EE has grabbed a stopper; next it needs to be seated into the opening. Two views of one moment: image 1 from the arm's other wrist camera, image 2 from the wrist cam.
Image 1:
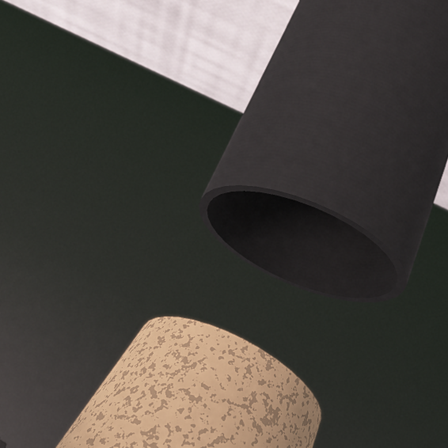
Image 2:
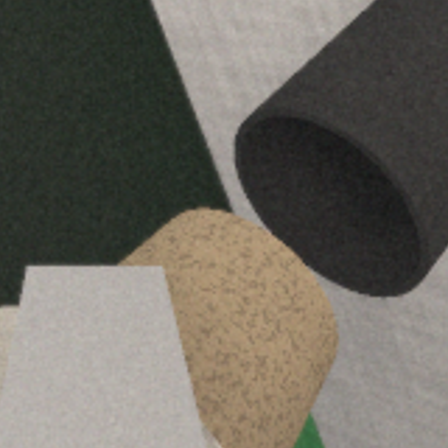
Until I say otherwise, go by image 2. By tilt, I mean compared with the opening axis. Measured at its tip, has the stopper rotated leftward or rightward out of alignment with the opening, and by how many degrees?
Leftward, 3.3°

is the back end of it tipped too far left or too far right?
right

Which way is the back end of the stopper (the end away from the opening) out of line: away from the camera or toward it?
Toward it

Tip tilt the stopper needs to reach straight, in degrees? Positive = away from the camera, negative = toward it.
-9.5°

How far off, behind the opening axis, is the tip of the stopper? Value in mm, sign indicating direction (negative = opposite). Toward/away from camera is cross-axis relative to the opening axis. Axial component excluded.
-4.2

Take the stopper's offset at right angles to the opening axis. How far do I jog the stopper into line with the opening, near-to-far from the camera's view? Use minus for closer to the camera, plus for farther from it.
+4.2 mm
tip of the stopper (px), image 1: (228, 377)
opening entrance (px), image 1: (298, 248)
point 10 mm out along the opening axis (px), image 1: (274, 305)
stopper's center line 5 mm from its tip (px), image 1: (212, 409)
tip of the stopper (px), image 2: (243, 296)
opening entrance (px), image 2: (323, 203)
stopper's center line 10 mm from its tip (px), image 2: (203, 347)
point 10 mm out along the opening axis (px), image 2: (285, 245)
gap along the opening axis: 23.0 mm
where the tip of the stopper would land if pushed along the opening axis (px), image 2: (336, 193)
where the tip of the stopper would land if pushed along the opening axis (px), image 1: (288, 233)

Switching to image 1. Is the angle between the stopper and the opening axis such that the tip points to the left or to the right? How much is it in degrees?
right, 3.2°

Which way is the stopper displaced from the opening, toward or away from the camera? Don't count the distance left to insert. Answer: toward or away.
toward

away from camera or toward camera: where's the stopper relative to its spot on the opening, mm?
toward camera, 3.6 mm
